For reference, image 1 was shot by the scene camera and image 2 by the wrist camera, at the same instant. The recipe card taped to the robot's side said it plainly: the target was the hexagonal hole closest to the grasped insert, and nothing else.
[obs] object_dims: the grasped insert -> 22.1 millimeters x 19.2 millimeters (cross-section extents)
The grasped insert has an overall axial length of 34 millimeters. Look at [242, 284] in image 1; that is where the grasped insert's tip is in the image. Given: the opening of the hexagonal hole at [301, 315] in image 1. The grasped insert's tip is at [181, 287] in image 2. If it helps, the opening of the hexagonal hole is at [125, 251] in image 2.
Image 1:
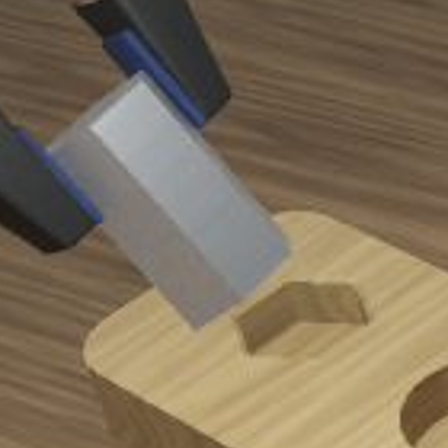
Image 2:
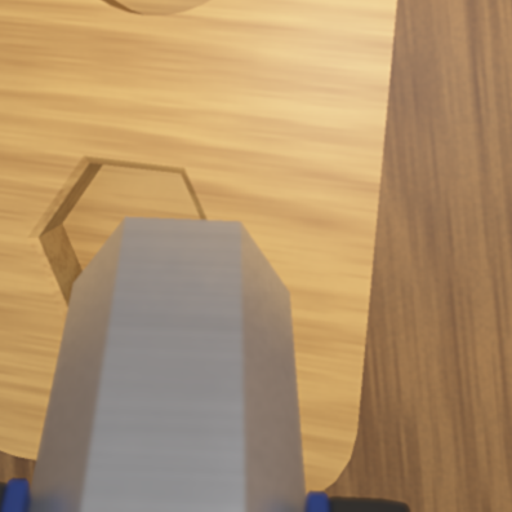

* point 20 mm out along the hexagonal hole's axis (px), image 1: [275, 213]
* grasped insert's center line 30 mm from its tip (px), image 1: [110, 134]
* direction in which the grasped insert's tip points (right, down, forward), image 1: [0.58, 0.72, 0.38]
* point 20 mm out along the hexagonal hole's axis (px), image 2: [67, 301]
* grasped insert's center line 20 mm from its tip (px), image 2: [169, 481]
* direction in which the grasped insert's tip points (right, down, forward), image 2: [0.03, -0.54, 0.84]
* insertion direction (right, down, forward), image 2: [0.18, 0.01, 0.98]
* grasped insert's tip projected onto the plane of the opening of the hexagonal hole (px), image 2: [203, 257]
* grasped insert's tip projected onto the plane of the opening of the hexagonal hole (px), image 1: [260, 347]

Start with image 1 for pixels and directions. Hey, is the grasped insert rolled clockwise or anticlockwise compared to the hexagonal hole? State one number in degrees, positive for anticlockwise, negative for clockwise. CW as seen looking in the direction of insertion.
0

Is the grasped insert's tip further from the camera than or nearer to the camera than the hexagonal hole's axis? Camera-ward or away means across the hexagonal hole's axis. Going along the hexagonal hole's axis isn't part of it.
nearer

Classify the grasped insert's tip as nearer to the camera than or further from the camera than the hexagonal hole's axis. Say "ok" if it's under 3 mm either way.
nearer

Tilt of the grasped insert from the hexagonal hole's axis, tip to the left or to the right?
right

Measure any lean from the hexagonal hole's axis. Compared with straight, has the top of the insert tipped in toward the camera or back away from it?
It has tipped 23 degrees back away from the camera.

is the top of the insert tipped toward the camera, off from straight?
no

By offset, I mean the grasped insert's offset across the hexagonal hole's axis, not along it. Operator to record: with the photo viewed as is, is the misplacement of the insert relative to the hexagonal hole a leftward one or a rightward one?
Leftward

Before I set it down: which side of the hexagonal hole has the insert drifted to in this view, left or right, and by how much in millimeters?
Left, 7.6 millimeters

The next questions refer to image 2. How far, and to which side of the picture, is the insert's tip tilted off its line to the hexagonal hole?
7° to the left

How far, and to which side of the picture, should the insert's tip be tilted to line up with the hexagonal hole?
7° to the right
